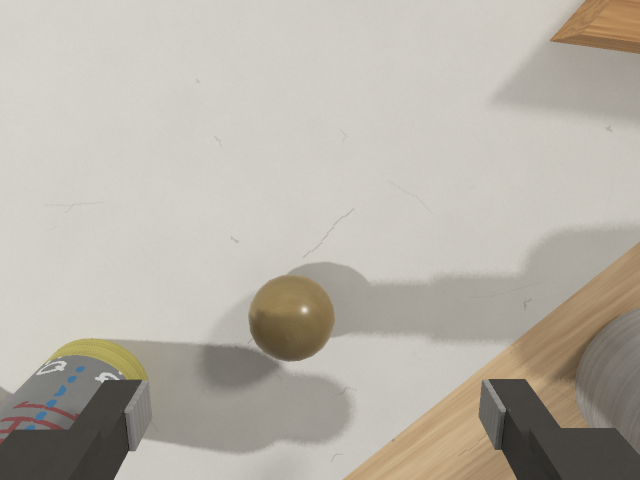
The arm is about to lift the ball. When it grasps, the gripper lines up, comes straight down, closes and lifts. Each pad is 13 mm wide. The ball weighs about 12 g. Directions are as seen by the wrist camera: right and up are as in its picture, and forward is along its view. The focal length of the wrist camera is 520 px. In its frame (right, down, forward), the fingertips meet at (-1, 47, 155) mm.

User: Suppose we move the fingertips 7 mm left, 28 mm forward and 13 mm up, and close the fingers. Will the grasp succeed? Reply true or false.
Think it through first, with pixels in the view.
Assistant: Open fingertips: (158, 338) and (436, 337)
Their height above the table: 37 mm
Way in: clear.
Between the pads: nothing. They close 4 mm short of it.
Answer: false

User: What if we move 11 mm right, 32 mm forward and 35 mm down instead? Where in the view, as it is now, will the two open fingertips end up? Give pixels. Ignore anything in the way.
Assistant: (211, 467) and (482, 466)

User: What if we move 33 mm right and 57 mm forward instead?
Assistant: (278, 355) and (518, 355)
